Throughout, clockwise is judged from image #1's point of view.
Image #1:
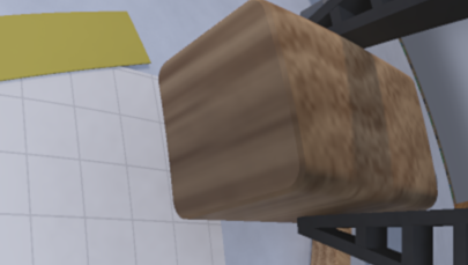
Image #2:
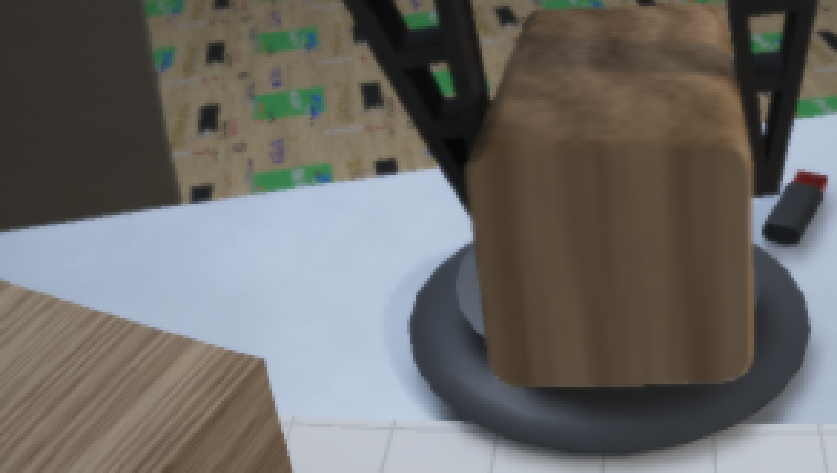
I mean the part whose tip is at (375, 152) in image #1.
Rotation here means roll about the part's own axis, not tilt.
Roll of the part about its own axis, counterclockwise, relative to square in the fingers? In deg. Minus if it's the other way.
7
